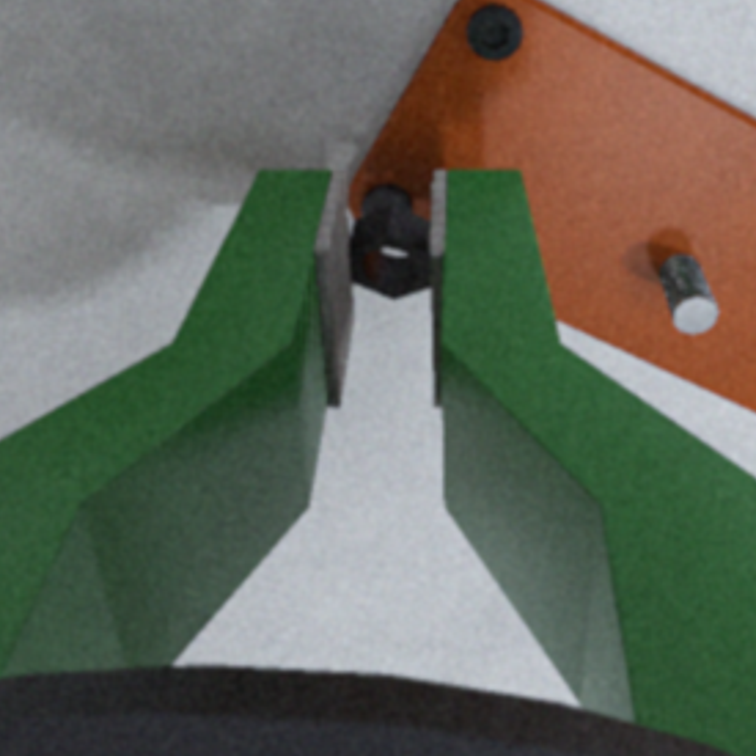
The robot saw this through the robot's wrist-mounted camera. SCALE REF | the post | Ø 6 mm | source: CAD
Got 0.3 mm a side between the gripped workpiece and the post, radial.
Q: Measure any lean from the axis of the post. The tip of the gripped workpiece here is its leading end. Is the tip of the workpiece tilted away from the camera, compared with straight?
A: No
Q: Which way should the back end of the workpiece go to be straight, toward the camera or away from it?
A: Toward the camera, by 14°.
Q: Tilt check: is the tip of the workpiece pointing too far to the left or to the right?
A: right
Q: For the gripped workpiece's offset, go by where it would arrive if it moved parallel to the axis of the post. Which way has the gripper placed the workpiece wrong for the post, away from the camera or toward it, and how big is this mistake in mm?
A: Toward the camera, 20.4 mm.
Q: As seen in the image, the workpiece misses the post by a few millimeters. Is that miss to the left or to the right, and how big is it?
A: To the left, 34.6 mm
